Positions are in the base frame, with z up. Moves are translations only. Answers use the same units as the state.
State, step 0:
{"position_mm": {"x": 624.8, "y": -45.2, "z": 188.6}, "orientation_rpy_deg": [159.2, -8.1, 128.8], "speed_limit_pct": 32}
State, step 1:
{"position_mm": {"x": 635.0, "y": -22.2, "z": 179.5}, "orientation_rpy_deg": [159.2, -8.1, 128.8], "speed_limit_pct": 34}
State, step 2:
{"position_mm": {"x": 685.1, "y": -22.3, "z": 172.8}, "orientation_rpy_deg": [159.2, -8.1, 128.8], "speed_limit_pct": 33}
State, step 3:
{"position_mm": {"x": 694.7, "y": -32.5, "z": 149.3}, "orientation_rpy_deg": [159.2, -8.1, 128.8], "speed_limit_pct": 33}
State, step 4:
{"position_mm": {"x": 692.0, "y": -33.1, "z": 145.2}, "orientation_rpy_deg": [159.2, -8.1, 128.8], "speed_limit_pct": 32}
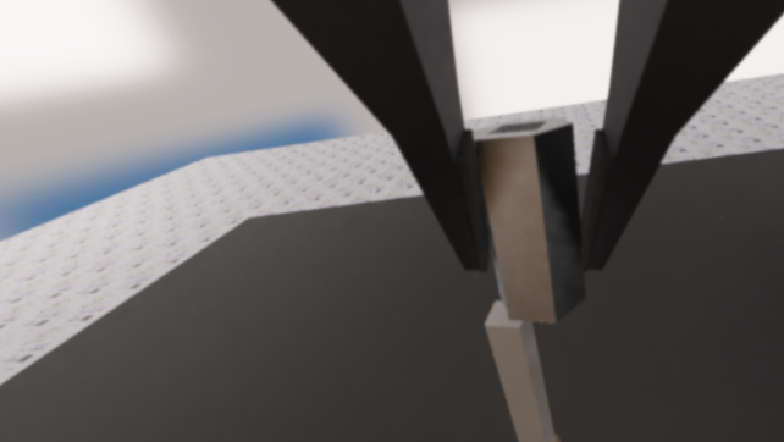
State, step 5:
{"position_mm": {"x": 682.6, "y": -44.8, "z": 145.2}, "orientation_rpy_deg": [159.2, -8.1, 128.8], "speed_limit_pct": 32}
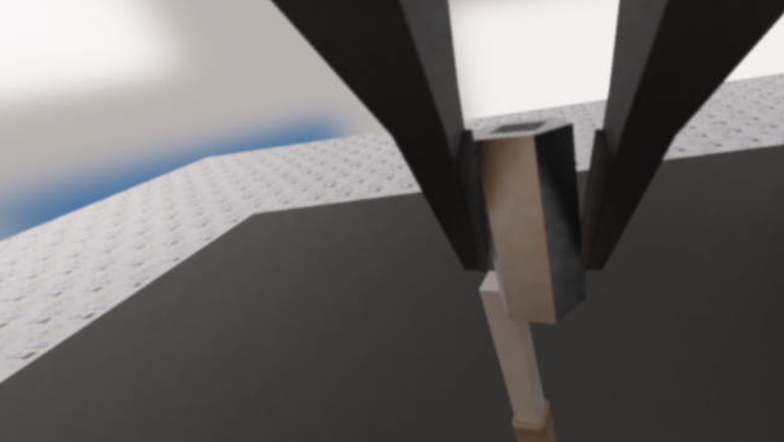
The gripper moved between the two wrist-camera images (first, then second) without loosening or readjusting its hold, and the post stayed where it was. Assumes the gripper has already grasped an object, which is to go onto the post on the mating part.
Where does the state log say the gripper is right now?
{"x": 682.6, "y": -44.8, "z": 145.2}
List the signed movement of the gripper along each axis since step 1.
{"x": 47.6, "y": -22.6, "z": -34.3}
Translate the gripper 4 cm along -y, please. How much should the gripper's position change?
{"x": 0.0, "y": -40.0, "z": 0.0}
